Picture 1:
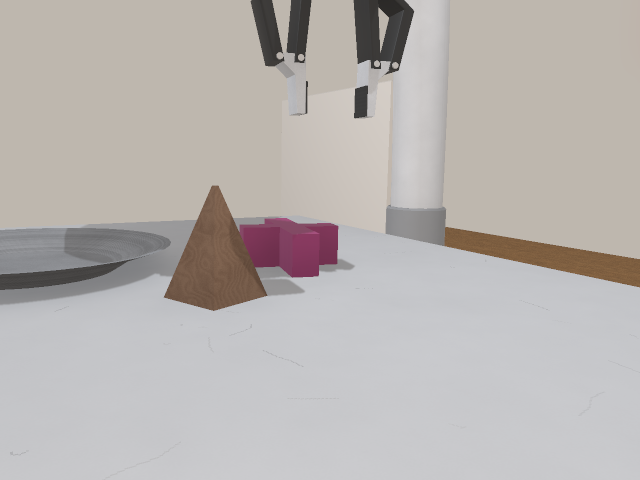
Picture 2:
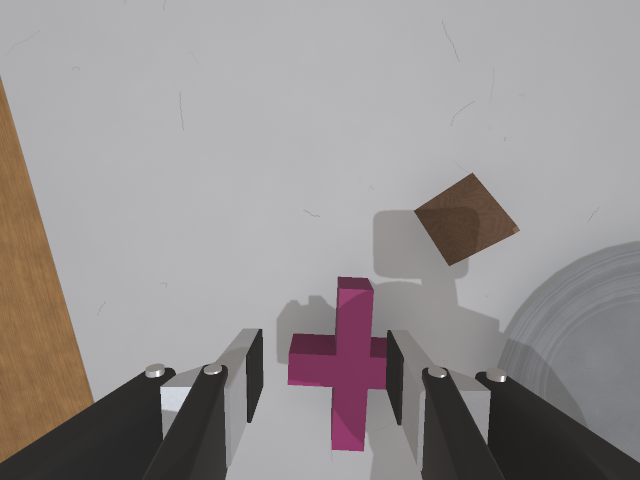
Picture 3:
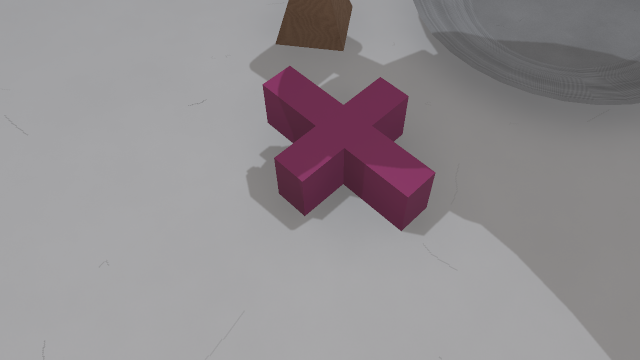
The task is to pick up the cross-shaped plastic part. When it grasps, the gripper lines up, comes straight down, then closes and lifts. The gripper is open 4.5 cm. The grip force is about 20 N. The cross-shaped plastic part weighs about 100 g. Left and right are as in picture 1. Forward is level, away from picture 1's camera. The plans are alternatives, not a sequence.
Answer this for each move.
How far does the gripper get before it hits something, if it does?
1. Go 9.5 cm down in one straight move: About 8.7 cm
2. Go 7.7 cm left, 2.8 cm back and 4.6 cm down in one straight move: All the way
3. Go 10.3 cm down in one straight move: About 8.8 cm
